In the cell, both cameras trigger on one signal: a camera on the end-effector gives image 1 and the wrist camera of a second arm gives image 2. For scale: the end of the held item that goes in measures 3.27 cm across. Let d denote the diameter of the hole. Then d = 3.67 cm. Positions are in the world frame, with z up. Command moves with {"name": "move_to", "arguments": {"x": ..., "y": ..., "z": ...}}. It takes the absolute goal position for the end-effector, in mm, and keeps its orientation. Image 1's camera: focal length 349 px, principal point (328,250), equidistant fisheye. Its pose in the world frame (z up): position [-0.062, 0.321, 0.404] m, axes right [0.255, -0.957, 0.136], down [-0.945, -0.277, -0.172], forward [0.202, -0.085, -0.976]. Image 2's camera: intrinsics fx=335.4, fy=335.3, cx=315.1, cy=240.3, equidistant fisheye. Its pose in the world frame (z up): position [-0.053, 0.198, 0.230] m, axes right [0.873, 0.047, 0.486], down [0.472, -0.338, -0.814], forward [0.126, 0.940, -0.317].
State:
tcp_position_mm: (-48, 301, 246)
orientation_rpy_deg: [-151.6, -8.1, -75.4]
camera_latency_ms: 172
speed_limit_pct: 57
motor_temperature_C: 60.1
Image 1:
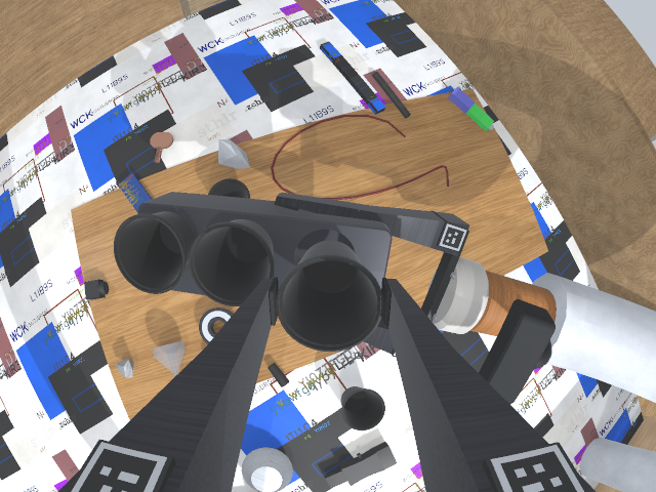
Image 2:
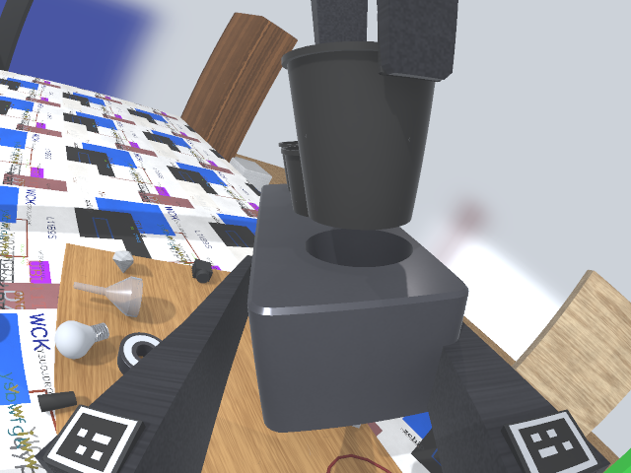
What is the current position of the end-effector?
(-48, 301, 246)
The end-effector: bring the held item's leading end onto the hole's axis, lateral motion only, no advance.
{"name": "move_to", "arguments": {"x": -48, "y": 304, "z": 246}}
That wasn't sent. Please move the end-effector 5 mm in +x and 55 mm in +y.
{"name": "move_to", "arguments": {"x": -43, "y": 356, "z": 246}}
